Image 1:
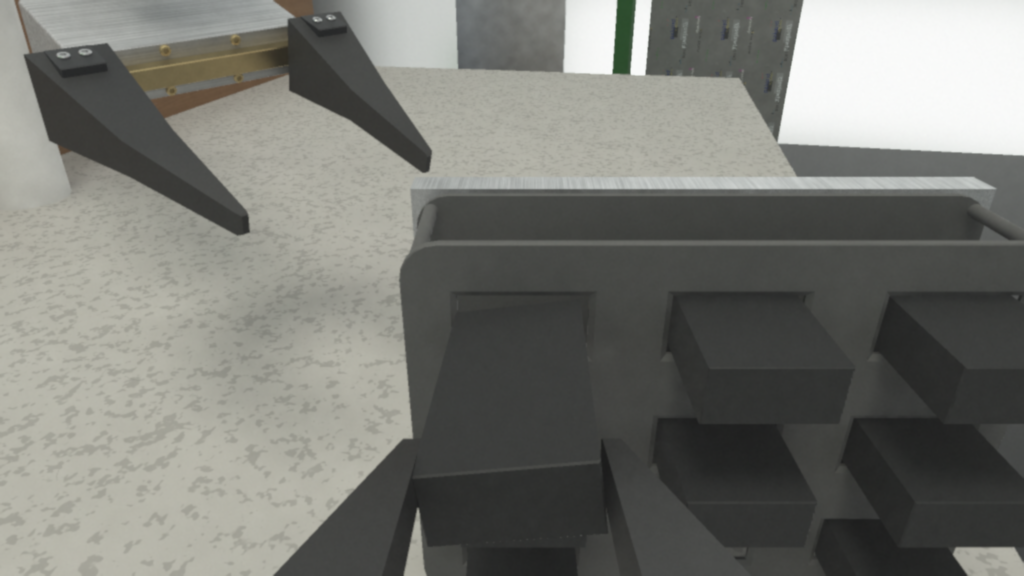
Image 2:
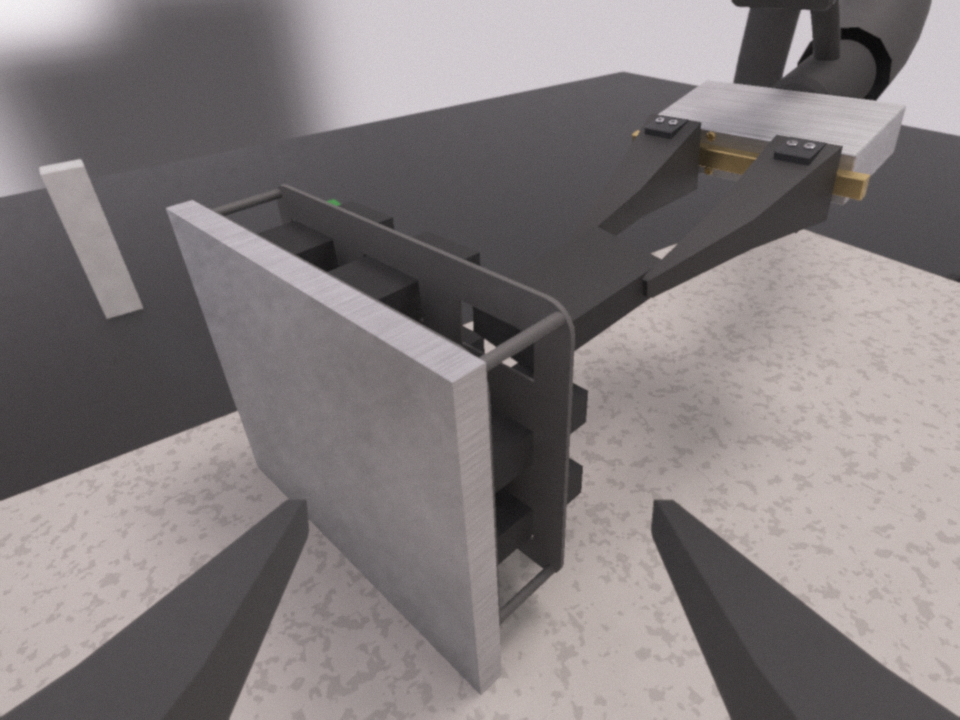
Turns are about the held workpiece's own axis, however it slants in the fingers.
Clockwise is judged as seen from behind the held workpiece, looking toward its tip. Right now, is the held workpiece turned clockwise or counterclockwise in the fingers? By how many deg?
8° counterclockwise
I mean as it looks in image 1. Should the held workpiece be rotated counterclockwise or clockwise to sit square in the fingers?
clockwise
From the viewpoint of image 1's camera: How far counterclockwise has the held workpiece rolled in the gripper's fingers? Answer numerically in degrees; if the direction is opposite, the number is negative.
8
